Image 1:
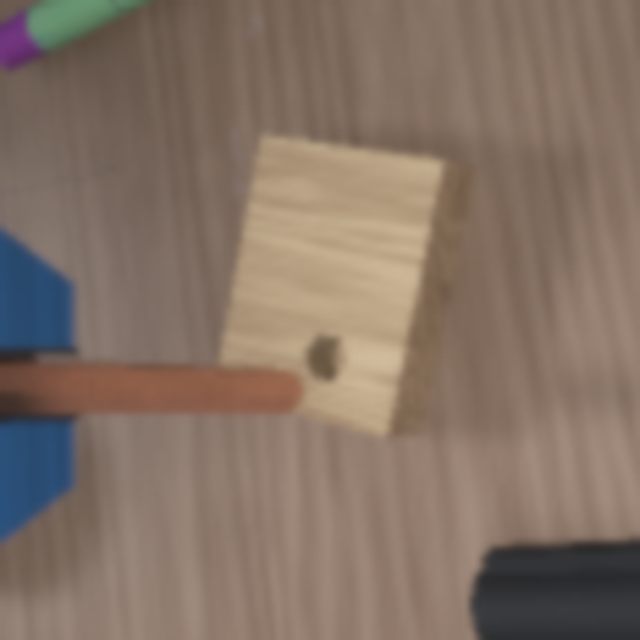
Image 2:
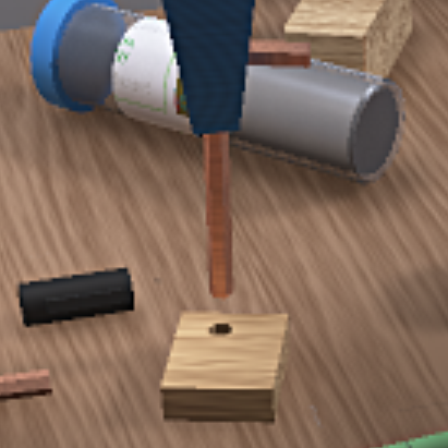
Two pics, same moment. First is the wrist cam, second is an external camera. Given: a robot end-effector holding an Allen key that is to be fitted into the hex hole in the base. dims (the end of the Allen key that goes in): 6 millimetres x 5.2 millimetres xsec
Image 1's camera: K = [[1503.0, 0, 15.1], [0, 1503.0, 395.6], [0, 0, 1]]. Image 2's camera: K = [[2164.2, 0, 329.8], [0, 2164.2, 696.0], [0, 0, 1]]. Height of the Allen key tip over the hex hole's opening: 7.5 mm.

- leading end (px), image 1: x=287, y=391
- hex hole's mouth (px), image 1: x=325, y=357
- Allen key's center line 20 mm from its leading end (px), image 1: x=191, y=389
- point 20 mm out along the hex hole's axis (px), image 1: x=240, y=355
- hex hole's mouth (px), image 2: x=220, y=329
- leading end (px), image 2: x=221, y=293
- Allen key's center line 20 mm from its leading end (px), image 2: x=219, y=220
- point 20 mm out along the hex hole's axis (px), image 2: x=214, y=257
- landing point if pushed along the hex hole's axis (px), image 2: x=223, y=320
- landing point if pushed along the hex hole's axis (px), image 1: x=317, y=390
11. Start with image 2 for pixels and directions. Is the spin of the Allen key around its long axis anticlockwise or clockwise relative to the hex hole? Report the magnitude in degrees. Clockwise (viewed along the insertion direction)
Hard to tell from this view: somewhere between 5° clockwise and 26° anticlockwise. I'd look again from closer, or from another side.
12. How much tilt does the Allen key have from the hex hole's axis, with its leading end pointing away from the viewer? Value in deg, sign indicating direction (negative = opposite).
1
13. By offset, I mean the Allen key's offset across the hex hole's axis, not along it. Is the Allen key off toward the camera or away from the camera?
away from the camera
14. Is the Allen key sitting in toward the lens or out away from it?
out
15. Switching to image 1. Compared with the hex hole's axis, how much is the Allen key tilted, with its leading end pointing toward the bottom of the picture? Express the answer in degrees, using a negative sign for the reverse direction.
1
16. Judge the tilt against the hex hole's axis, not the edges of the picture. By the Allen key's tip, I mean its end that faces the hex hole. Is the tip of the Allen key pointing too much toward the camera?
Yes
